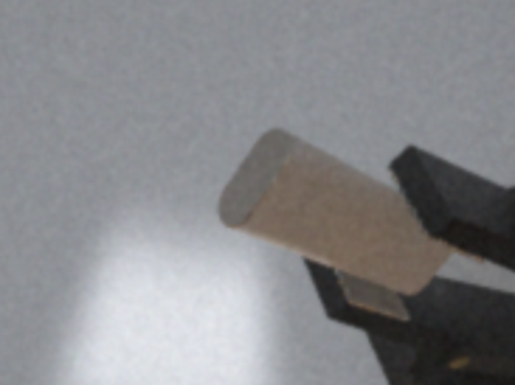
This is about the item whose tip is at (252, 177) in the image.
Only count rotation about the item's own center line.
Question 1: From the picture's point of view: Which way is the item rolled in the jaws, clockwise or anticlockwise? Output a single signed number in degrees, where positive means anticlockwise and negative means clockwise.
15
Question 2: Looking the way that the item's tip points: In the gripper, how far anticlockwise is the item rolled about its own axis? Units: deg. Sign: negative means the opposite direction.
-15
